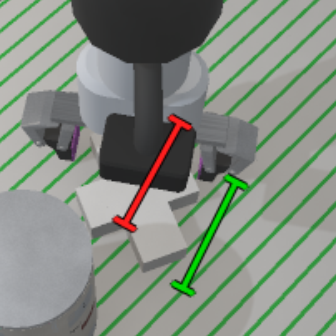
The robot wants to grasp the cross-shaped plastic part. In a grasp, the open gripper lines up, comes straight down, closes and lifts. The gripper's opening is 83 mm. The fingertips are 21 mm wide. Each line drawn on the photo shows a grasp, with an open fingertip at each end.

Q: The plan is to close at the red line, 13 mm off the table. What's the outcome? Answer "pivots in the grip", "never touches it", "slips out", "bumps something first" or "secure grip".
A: bumps something first
